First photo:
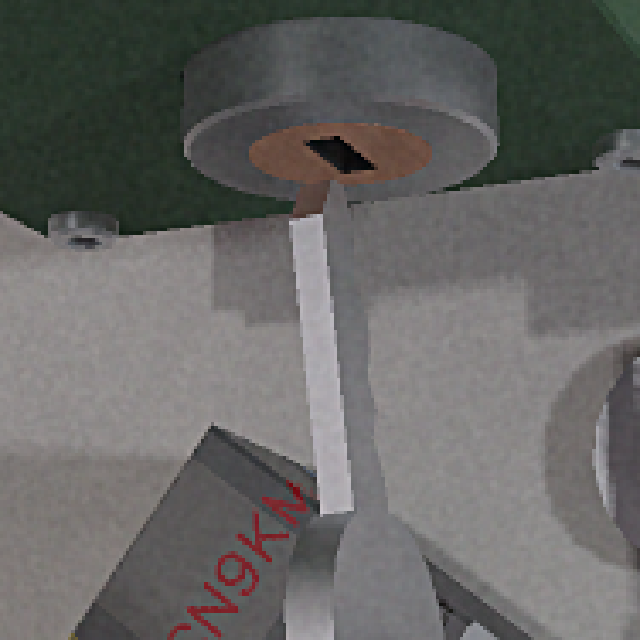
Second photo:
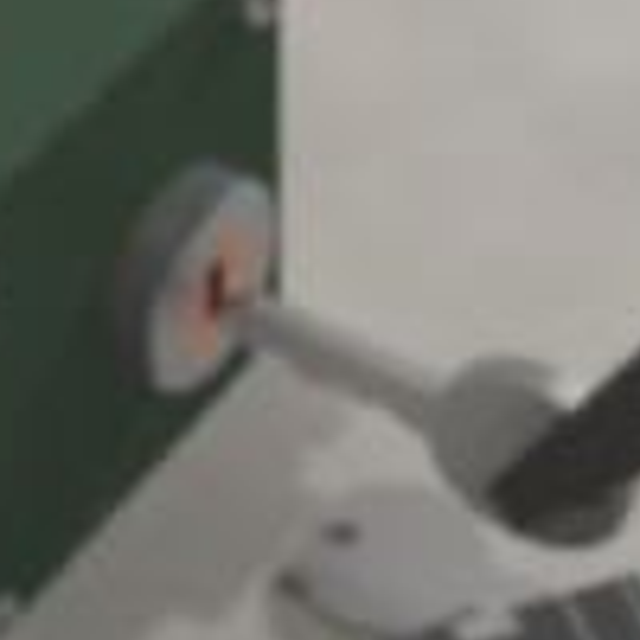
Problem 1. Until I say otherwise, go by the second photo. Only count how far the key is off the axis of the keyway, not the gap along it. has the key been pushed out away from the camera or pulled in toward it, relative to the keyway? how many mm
pulled in toward the camera, 0.7 mm
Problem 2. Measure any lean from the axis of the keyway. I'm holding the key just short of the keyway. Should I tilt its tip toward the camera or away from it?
Away from the camera.
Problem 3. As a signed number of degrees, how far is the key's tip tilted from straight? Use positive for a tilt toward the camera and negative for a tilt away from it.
+6°
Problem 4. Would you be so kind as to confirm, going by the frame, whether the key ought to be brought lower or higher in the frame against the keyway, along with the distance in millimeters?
Higher, 1.6 mm
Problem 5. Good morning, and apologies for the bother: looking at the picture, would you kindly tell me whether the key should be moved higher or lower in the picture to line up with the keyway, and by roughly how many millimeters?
Higher, by 1.6 mm
